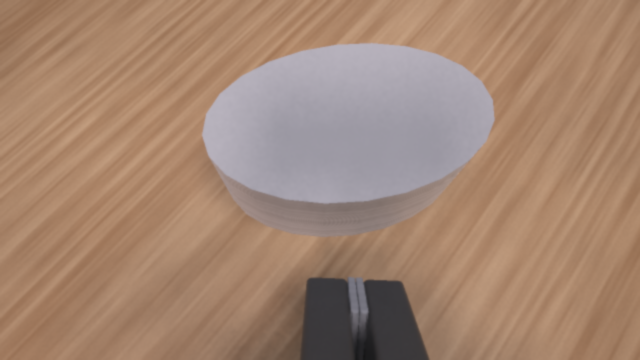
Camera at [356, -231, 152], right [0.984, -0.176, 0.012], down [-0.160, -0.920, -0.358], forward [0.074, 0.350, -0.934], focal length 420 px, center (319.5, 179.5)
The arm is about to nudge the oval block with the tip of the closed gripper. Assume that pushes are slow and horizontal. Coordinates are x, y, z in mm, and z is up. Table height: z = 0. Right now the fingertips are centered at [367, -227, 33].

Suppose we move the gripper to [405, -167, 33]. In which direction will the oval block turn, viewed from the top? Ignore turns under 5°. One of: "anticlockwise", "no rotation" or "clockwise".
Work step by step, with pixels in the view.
The push goes from [352, 315] to [427, 105].
In the view, it goes mostly up.
The center of mass is at [345, 146]. Projected to the push's height, it's at [348, 129].
The push's line passes right of the center of mass.
Pushing up, right of the center of mass, turns it counterclockwise.
Answer: anticlockwise

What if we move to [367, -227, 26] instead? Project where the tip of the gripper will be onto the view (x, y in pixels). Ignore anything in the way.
[350, 316]
